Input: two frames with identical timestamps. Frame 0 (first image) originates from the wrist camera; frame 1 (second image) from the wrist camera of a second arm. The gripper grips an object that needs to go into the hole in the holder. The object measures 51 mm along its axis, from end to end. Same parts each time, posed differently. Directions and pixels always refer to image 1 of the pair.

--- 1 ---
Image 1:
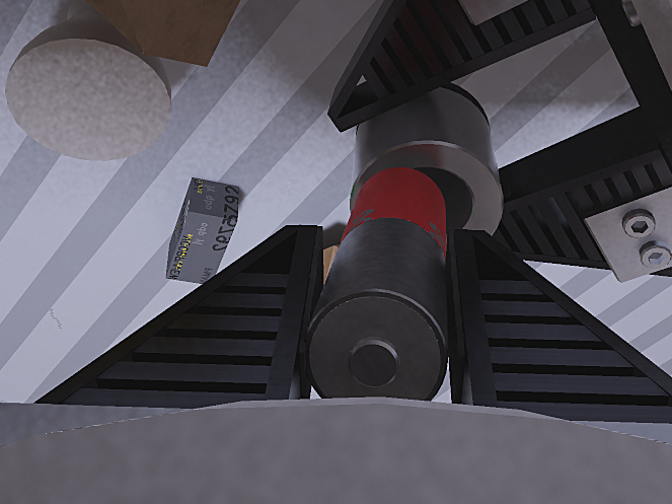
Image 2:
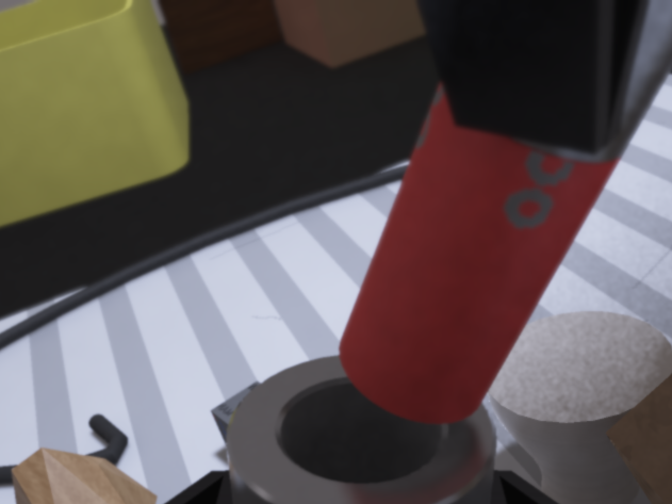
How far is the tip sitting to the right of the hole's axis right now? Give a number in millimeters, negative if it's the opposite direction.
-4.2

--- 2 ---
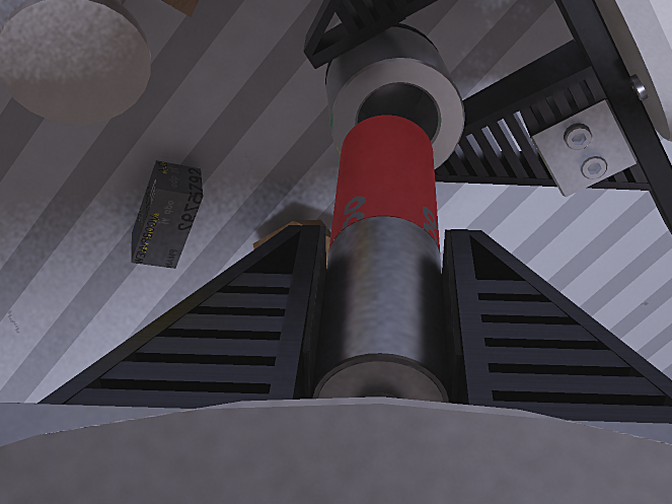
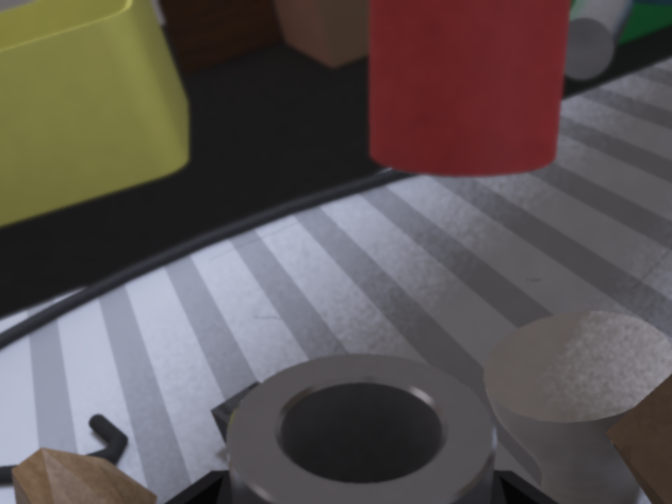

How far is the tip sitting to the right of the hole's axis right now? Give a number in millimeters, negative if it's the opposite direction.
-3.3
